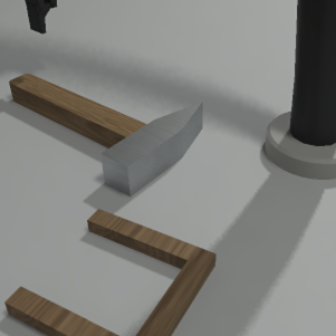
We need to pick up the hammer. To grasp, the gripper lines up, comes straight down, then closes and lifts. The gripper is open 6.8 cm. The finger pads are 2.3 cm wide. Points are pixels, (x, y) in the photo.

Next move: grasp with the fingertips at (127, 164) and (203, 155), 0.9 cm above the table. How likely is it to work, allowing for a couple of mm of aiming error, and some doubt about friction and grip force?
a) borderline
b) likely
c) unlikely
c
